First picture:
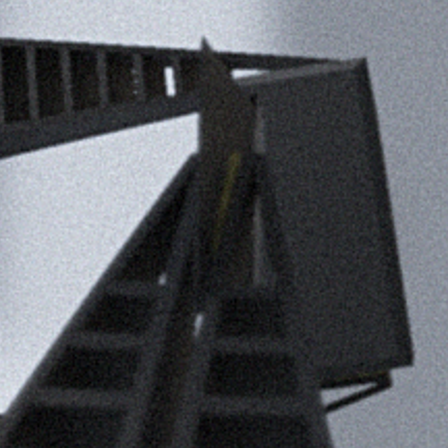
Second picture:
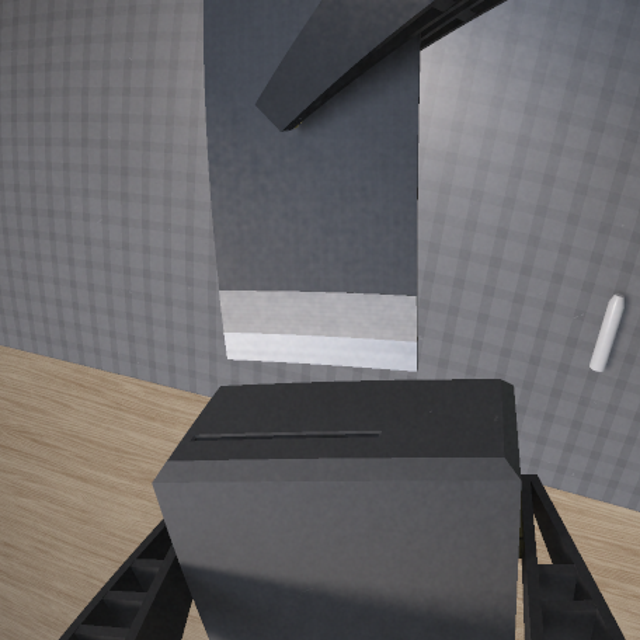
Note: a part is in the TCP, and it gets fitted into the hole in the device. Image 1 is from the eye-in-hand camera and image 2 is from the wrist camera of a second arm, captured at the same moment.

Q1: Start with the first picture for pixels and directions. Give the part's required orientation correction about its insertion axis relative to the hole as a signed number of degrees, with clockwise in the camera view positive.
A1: -9.0°
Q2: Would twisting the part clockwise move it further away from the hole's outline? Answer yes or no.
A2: Yes
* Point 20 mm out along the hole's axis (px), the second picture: (260, 301)
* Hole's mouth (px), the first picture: (263, 178)
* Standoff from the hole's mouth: 10.8 mm
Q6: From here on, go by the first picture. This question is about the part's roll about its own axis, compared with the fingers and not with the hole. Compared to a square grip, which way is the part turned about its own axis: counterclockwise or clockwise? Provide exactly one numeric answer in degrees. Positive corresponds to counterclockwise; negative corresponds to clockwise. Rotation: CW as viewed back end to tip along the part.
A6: 0.0
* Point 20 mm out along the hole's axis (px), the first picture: (241, 159)
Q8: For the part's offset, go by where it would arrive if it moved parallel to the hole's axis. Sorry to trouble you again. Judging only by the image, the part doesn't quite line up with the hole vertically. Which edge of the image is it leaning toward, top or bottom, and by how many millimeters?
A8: Bottom, 6.5 mm
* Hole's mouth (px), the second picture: (282, 435)
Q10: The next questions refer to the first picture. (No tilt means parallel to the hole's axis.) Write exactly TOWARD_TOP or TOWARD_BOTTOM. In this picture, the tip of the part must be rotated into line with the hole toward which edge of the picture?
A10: TOWARD_BOTTOM
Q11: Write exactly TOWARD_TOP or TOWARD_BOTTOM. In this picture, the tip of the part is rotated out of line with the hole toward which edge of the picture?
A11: TOWARD_TOP
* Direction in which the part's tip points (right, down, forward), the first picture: [-0.02, 0.11, 0.99]
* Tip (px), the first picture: (260, 211)
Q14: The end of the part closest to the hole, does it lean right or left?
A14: It leans left.
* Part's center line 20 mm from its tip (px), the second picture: (308, 214)
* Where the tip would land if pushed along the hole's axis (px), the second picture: (327, 433)
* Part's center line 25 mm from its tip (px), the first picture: (237, 198)
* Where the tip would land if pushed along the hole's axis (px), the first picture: (271, 218)
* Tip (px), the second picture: (317, 363)
